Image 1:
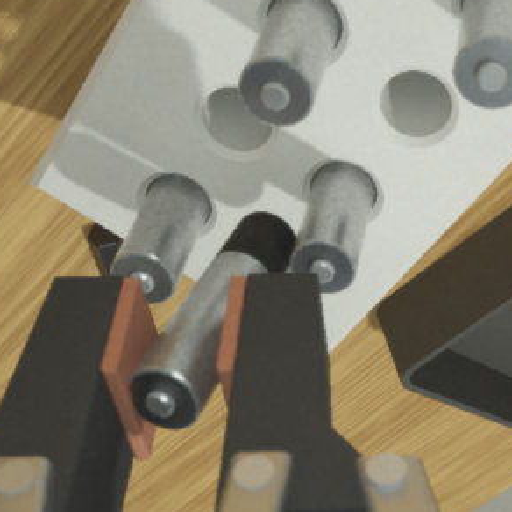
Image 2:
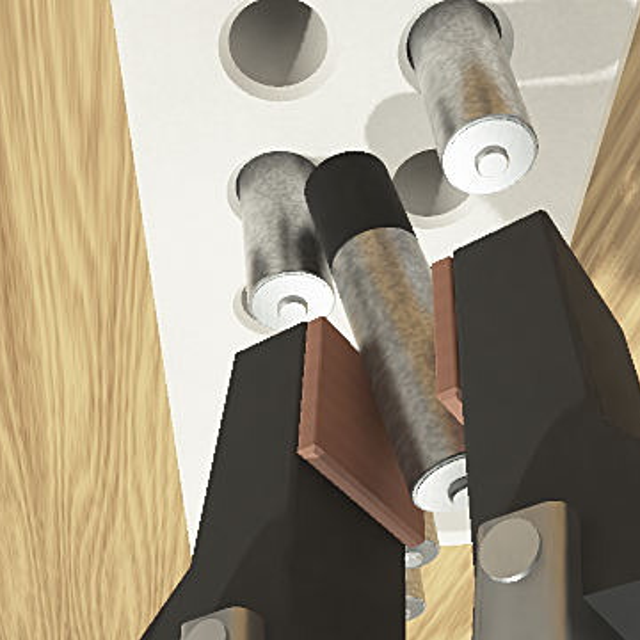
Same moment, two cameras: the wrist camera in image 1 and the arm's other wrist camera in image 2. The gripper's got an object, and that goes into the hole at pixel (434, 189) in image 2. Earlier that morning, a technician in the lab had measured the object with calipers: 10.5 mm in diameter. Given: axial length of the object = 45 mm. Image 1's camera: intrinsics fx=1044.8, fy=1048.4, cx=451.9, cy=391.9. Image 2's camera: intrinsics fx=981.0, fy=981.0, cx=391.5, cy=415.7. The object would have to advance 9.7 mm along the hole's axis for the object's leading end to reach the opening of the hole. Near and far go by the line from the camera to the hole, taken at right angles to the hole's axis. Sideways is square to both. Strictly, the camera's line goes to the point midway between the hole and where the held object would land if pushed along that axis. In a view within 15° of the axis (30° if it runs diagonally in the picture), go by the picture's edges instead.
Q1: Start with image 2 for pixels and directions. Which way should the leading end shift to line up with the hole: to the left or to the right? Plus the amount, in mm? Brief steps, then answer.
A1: Leading end at (345, 184), hole at (434, 189)
Gap along the axis ≈ 9.7 mm
Pushed straight in, it lands at (337, 135)
Its miss has a component of 83.5 px to the left
Scale that way ≈ 7.66 px/mm
Offset = 83.5 / 7.66 = 10.9 mm
So: Right, 10.9 mm
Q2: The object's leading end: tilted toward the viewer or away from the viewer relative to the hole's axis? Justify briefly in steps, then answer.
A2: Leading end at (345, 184)
30 mm back along its center line: (420, 373)
If it were straight, that would be at (378, 373)
The difference has a component of 10.7 px away from the viewer
At about 6.24 px/mm, that's 10.7 / 6.24 = 1.7 mm
Its rear end leans asin(1.7 / 30) = 3° that way, so its leading end points toward the viewer
So: Toward
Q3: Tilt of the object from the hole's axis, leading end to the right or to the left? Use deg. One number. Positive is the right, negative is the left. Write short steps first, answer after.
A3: Leading end at (345, 184)
30 mm back along its center line: (420, 373)
If it were straight, that would be at (378, 373)
The difference has a component of 40.4 px to the right
At about 9.77 px/mm, that's 40.4 / 9.77 = 4.1 mm
Its rear end leans asin(4.1 / 30) = 8° that way, so its leading end points to the left
So: -8
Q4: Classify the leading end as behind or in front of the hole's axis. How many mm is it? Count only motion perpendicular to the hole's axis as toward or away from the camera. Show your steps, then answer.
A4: Image 2: leading end at (345, 184), hole at (434, 189)
Image 1: leading end at (267, 238), hole at (235, 123)
Let g be the gap along the axis, d the offset away from image 2's camera, and s the offset to the right in image 2
s ≈ -10.9 mm
In image 2 it looks -3.4 mm out along the axis: 0.65 g + 0.76 d + 0.05 s = -3.4
In image 1 it looks 14.5 mm out along the axis: 0.55 g - 0.83 d + 0.08 s = 14.5
Solving: g = 9.7 mm, d = -12.1 mm
So: In front, 12.1 mm
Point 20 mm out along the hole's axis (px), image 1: (205, 192)
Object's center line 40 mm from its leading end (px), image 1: (173, 383)
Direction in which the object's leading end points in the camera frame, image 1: [0.18, -0.60, 0.78]
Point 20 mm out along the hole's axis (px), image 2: (461, 294)
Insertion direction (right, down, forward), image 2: [-0.14, -0.78, 0.60]
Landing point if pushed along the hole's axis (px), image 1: (279, 205)
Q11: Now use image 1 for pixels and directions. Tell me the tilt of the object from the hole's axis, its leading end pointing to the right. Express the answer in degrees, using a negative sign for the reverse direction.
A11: 8
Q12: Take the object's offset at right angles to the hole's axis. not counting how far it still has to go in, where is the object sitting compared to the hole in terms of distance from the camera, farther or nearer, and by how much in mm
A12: farther, 11.6 mm
